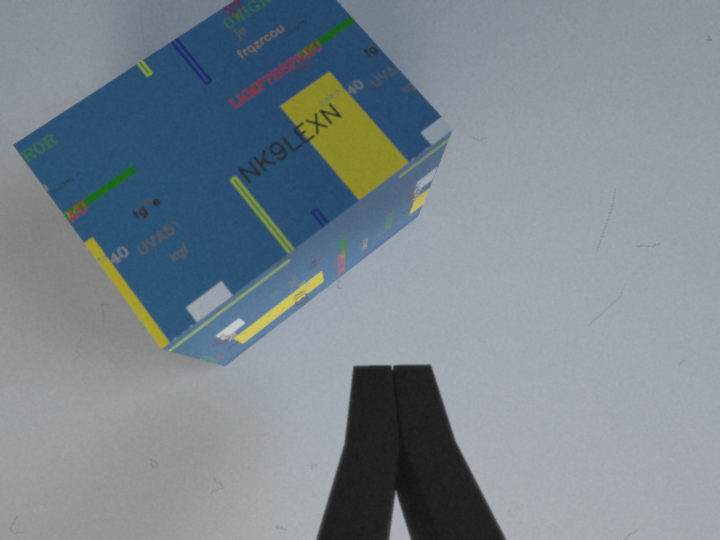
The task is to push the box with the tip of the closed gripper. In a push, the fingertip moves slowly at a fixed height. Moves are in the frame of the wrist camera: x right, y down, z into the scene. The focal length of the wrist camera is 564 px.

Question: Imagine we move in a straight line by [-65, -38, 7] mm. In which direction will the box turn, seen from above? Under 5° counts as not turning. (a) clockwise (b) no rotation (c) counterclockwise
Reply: a

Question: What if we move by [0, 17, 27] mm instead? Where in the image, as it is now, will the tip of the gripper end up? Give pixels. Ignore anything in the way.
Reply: [385, 434]

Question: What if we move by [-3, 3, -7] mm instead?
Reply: [376, 416]

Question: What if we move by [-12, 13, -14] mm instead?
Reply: [332, 477]

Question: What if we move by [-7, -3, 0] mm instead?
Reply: [357, 379]

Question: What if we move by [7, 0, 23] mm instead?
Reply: [413, 374]

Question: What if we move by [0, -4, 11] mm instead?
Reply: [388, 368]

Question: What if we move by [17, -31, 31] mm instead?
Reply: [445, 257]
